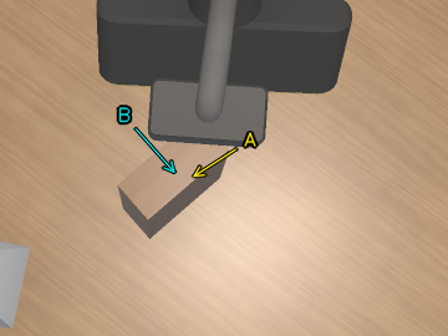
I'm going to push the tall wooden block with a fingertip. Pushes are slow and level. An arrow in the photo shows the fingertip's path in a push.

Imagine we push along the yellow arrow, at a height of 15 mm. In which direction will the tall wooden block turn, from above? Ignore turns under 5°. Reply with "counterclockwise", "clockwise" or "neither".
neither

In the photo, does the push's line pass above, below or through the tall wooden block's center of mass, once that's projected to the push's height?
Through it

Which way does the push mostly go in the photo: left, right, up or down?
left

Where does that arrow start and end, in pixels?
From (236, 149) to (194, 176)
